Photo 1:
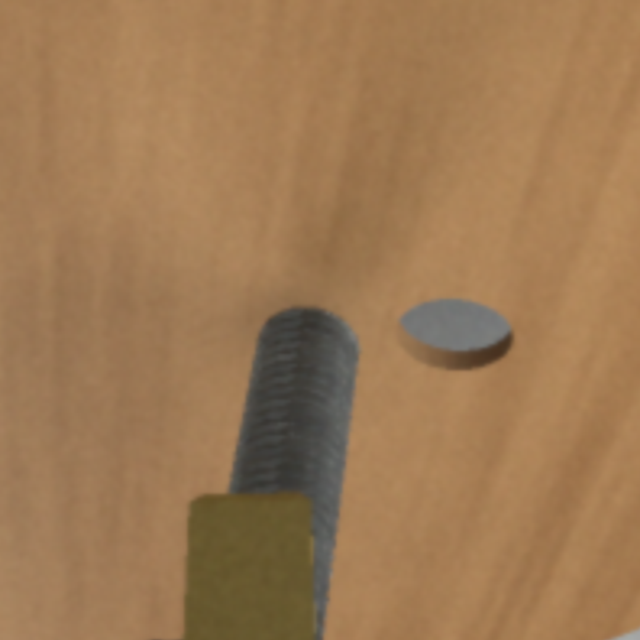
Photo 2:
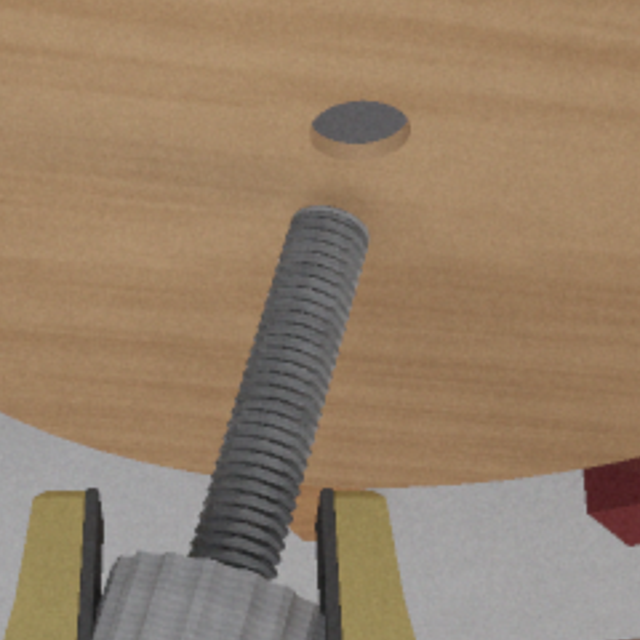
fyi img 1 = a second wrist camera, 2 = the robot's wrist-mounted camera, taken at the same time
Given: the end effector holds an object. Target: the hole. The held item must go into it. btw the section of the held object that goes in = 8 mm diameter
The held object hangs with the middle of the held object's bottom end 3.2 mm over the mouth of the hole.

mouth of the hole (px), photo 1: [454, 335]
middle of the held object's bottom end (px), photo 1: [308, 345]
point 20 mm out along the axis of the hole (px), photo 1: [435, 561]
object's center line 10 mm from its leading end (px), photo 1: [294, 432]
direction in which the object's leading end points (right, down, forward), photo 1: [0.12, -0.66, 0.74]
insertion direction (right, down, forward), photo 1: [0.12, -0.83, 0.54]
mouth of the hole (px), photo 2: [359, 132]
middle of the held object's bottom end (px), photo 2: [331, 228]
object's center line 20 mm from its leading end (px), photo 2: [277, 411]
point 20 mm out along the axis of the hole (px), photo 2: [365, 331]
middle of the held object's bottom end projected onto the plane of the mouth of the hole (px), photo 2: [330, 199]
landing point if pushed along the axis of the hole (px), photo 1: [313, 311]

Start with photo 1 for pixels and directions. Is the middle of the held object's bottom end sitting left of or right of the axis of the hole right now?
left

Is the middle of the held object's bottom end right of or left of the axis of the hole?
left

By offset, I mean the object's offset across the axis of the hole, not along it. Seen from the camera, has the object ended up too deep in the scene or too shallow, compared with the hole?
Too shallow

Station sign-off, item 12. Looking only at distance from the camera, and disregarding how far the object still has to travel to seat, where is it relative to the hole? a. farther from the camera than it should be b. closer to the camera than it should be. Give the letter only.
b

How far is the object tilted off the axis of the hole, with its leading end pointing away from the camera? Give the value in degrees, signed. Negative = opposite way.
14.8

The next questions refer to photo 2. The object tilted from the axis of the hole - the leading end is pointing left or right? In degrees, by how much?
14.6 deg right

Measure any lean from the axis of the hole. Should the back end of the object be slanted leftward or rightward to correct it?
It should be slanted rightward.
